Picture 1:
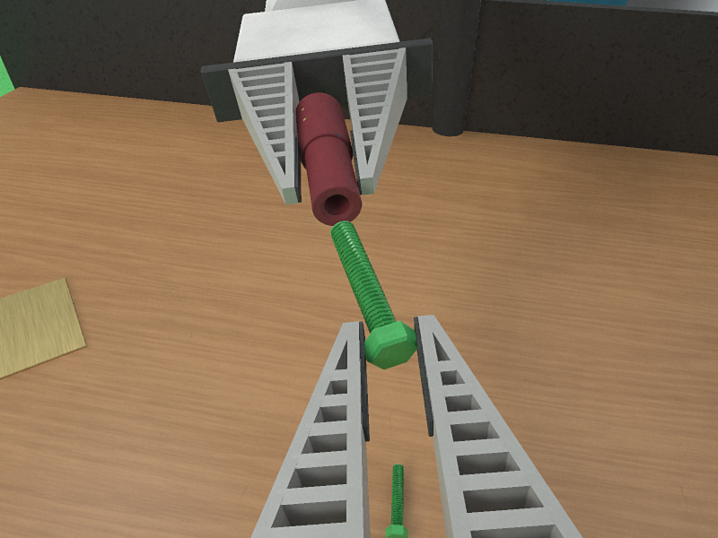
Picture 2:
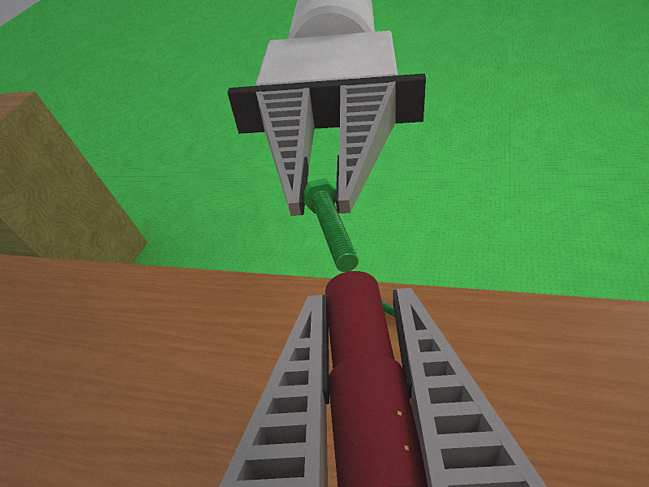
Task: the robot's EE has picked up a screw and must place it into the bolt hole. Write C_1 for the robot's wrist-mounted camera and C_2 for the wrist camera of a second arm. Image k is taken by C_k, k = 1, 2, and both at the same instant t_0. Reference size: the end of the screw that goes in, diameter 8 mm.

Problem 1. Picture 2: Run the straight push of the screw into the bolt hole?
Not yet. Tilt the screw's back end 9° right and 4° toward the camera, pivoting on its tip. Then guide it straight in.
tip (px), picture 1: (342, 229)
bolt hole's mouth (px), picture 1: (337, 207)
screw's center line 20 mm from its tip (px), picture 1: (361, 276)
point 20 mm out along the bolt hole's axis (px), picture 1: (345, 248)
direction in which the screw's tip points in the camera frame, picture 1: [-0.31, -0.72, 0.62]
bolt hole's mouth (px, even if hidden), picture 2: (351, 288)
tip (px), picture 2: (347, 263)
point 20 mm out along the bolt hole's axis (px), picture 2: (344, 245)
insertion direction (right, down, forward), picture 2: [0.09, 0.67, -0.74]
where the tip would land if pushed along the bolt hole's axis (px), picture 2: (351, 288)
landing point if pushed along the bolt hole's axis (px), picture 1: (337, 207)

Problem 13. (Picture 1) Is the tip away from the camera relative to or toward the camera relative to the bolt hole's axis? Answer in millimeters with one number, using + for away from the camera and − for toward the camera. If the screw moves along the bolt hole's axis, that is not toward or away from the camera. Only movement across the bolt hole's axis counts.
0.0

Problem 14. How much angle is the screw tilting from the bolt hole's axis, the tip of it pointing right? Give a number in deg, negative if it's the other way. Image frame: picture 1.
-8

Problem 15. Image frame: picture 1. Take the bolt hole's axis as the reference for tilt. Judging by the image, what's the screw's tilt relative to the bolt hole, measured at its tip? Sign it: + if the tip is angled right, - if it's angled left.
-8°
